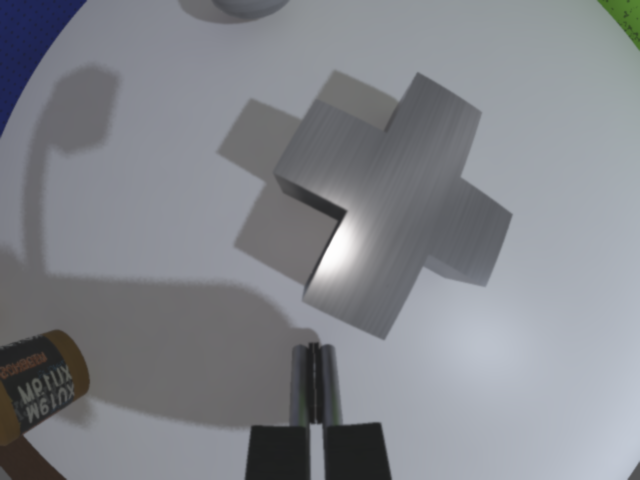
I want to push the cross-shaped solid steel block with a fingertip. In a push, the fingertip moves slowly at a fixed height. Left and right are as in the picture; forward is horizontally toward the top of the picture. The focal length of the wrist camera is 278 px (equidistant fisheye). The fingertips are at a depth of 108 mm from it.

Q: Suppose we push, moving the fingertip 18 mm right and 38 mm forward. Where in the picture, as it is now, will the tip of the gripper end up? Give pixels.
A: [359, 261]

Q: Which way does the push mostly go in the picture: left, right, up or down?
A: up

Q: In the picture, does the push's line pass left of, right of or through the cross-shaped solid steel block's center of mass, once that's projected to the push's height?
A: Through it

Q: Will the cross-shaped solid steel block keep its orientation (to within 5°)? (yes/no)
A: yes
